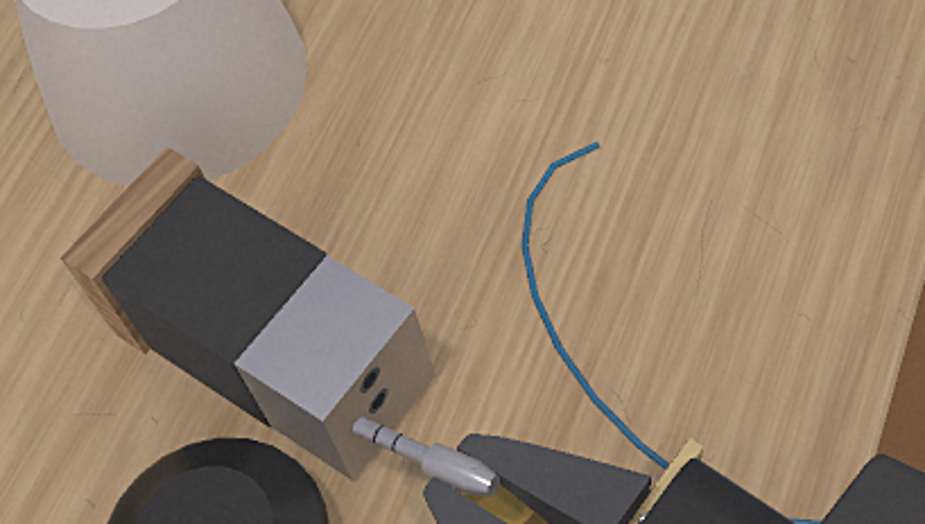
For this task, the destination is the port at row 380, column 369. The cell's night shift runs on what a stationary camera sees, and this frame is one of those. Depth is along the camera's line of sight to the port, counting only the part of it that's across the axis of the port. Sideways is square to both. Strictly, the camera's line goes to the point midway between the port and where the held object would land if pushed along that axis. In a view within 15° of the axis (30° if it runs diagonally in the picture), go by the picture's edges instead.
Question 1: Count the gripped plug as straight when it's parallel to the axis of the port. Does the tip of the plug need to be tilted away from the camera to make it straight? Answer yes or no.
no
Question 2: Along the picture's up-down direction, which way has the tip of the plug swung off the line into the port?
Downward
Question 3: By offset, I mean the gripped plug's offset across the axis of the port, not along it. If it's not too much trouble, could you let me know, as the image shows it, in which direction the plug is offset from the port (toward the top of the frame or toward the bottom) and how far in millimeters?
Toward the bottom of the frame, 14.5 mm
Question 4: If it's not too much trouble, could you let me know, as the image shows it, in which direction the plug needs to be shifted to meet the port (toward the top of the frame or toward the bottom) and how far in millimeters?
Toward the top of the frame, 14.5 mm
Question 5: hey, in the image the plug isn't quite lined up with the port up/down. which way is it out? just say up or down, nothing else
down
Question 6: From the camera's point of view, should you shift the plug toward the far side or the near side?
The far side
